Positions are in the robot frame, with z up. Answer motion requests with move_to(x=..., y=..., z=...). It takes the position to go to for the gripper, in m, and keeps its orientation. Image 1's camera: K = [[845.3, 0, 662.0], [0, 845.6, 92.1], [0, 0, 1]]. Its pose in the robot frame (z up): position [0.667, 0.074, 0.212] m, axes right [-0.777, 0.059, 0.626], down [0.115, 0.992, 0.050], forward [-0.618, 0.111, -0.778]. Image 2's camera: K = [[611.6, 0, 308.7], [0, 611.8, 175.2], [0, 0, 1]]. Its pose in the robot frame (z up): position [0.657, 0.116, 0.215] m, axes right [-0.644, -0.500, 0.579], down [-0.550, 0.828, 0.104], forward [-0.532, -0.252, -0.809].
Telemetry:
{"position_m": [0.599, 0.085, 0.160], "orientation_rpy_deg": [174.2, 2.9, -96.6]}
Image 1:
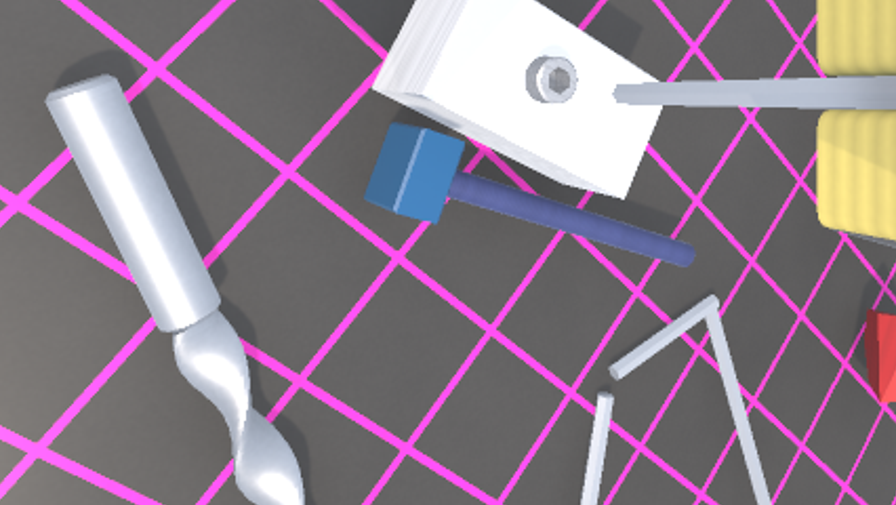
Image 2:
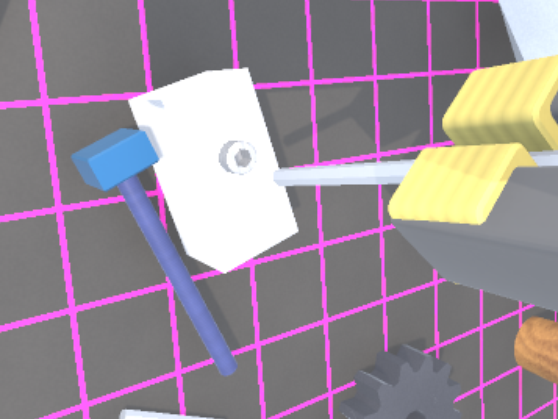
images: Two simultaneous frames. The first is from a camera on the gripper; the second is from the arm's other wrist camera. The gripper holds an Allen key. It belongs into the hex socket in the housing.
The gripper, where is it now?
[0.599, 0.085, 0.160]
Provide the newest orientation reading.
[174.2, 2.9, -96.6]
